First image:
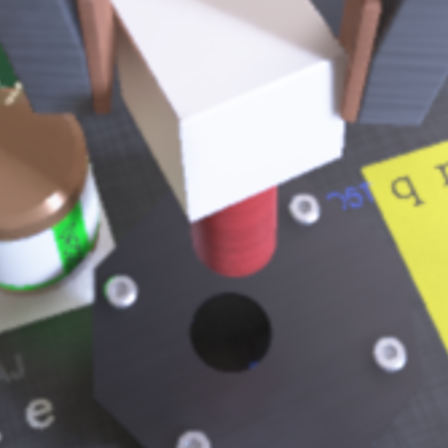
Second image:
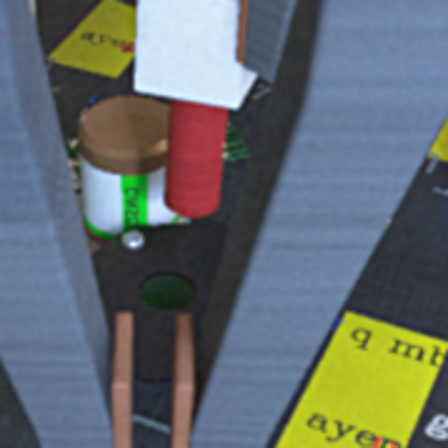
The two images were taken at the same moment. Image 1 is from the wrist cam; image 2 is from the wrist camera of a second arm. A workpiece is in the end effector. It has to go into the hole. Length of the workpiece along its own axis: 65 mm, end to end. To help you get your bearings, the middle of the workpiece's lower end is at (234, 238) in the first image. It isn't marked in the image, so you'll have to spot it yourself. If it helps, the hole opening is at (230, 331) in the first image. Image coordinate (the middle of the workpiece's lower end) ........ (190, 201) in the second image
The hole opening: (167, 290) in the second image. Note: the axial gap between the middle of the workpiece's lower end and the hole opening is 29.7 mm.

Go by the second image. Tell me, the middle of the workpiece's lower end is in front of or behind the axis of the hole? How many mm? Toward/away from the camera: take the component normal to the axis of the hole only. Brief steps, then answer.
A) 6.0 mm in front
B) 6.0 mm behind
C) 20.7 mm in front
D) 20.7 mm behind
The second image: tip at (190, 201), hole at (167, 290)
The first image: tip at (234, 238), hole at (230, 331)
Let g be the gap along the axis, d the offset away from the second image's camera, and s the offset to the right in the second image
s ≈ 5.8 mm
In the second image it looks 25.6 mm out along the axis: 0.73 g + 0.69 d - 0.01 s = 25.6
In the first image it looks -0.3 mm across the axis (right is positive): -0.72 d + 0.69 s = -0.3
Solving: g = 29.5 mm, d = 6.0 mm
Answer: B
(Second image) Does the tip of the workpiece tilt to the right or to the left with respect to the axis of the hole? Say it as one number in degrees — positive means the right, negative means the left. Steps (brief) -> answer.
Tip at (190, 201)
50 mm back along its center line: (204, 33)
If it were straight, that would be at (197, 42)
The difference has a component of 7.1 px to the right
At about 3.98 px/mm, that's 7.1 / 3.98 = 1.8 mm
Its top leans asin(1.8 / 50) = 2° that way, so its tip points to the left
Answer: -2
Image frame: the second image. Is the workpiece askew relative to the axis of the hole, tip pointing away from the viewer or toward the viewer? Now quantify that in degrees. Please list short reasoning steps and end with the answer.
If it were straight, the workpiece would be seen about 51° from end-on
It's seen about 57° from end-on
Its top leans 57 - 51 = 6° away from the viewer, so its tip points toward the viewer
Answer: 6 deg toward
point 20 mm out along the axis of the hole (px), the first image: (232, 298)
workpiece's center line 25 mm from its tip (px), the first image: (230, 169)
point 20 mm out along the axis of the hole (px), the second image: (168, 240)
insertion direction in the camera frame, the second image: [0.05, 0.64, 0.76]
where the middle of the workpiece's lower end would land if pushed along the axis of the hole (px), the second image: (187, 277)
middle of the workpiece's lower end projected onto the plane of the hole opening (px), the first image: (231, 294)
